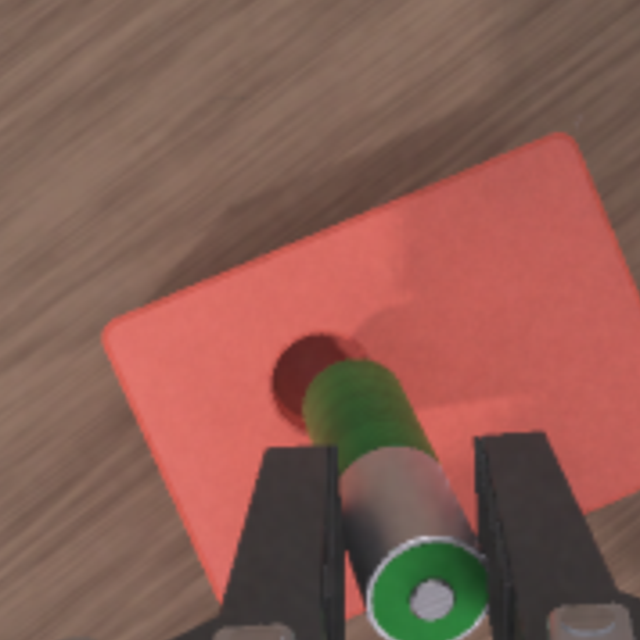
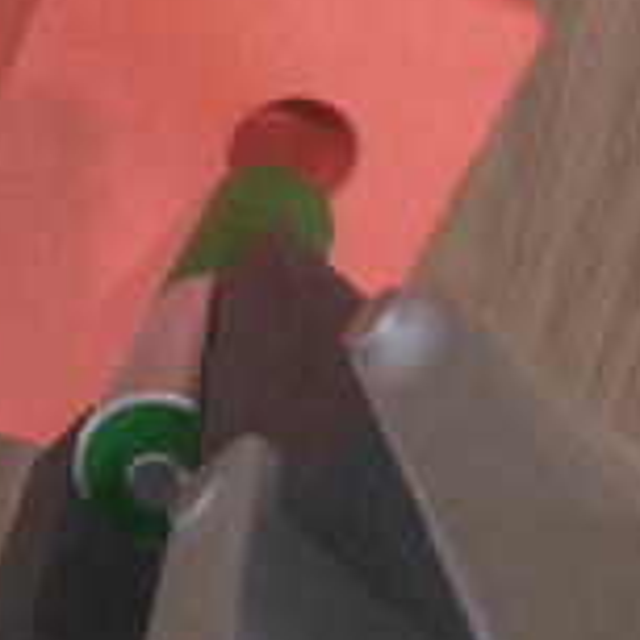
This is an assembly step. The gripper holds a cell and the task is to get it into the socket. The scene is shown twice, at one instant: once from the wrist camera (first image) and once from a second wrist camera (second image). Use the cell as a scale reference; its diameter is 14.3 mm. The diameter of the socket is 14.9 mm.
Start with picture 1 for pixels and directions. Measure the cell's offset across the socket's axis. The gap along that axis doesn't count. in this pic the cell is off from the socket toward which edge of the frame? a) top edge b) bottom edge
b
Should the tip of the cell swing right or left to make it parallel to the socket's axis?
Right
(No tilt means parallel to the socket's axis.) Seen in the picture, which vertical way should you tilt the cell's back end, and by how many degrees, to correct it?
Up, 19°
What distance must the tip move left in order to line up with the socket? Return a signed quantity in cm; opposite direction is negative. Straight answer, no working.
0.4
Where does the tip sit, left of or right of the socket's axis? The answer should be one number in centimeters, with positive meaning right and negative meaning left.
0.4
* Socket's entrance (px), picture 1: [322, 384]
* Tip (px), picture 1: [354, 405]
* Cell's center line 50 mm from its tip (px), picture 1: [430, 595]
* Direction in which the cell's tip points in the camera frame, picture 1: [-0.20, -0.39, 0.90]
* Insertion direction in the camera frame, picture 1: [-0.10, -0.07, 0.99]
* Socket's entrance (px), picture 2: [293, 157]
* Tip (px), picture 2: [270, 225]
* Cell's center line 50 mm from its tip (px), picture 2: [159, 475]
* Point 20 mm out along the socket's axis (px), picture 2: [320, 256]
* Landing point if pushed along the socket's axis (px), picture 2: [256, 168]
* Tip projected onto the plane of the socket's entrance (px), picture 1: [349, 398]
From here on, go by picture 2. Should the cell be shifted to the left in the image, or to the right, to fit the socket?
It should be shifted to the right.
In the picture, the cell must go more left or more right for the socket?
More right
